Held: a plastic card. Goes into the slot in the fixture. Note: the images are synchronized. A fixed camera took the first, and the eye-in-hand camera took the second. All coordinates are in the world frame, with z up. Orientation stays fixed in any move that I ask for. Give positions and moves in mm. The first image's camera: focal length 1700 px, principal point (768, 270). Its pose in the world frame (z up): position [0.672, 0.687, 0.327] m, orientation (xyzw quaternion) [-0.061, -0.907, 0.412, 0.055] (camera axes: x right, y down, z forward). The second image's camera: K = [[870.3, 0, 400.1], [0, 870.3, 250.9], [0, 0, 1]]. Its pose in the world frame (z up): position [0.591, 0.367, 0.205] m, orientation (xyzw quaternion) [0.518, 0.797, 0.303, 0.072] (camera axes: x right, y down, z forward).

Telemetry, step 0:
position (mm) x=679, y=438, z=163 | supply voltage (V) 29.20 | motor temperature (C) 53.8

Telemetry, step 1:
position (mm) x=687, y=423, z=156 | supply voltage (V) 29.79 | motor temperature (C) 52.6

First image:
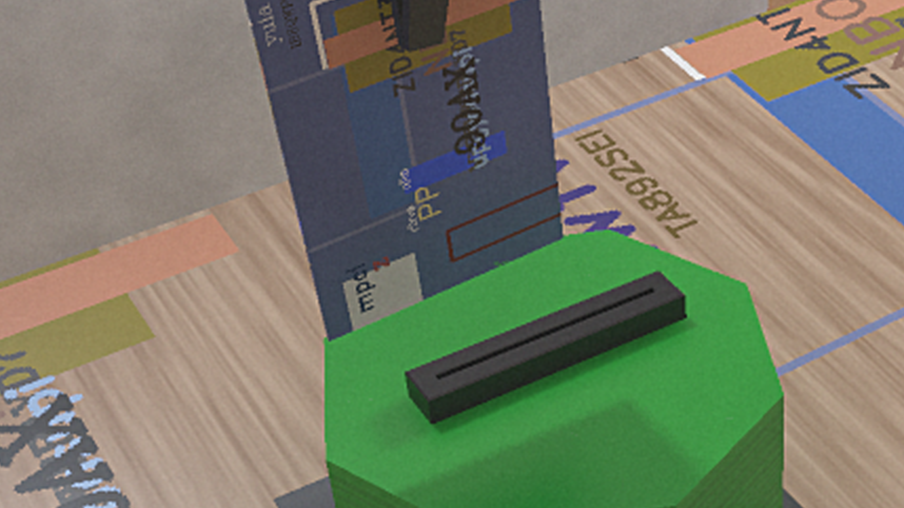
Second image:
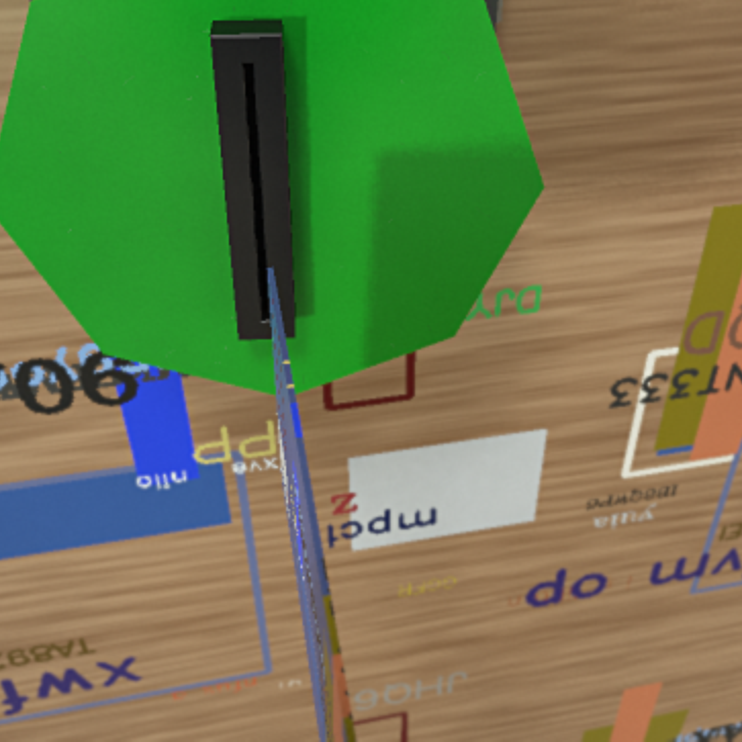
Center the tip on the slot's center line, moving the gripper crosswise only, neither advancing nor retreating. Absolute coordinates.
x=668, y=411, z=156
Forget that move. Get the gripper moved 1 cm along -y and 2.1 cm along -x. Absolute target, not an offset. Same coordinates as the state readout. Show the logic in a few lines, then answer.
Now at x=687, y=423, z=156
Move by x=-21, y=-10, z=0
x: 687 - 21 = 666
y: 423 - 10 = 413
z: 156 + 0 = 156
Final answer: x=666, y=413, z=156
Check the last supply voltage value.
29.79 V
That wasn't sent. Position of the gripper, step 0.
x=679, y=438, z=163
